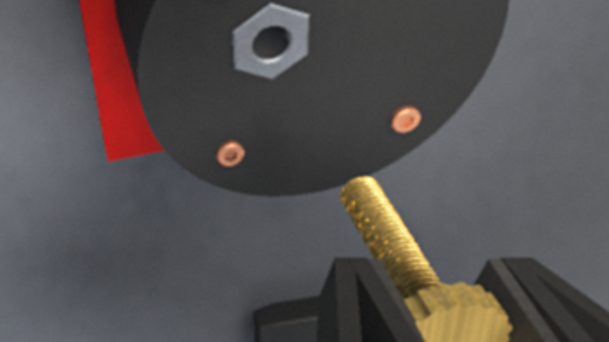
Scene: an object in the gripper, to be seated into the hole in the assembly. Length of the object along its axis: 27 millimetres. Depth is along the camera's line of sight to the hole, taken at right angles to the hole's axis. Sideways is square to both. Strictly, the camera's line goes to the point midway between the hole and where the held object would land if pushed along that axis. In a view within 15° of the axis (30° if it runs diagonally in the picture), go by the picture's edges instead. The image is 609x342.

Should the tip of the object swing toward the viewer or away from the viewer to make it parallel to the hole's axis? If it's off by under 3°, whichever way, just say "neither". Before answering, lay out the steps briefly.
Tip at x=358, y=191
20 mm back along its center line: x=421, y=296
If it were straight, that would be at x=421, y=296
The difference has a component of 0.2 px away from the viewer
At about 5.86 px/mm, that's 0.2 / 5.86 = 0.0 mm
Its tail end leans asin(0.0 / 20) = 0° that way
So: neither
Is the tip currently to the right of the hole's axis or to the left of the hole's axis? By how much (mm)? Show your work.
Tip at x=358, y=191, hole at x=271, y=43
Gap along the axis ≈ 42.1 mm
Pushed straight in, it lands at x=271, y=45
Its miss has a component of 1.3 px to the left
Scale that way ≈ 6.35 px/mm
Offset = 1.3 / 6.35 = 0.2 mm
So: Left, 0.2 mm
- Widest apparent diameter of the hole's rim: 40 px
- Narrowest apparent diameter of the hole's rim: 31 px
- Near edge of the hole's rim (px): x=263, y=30
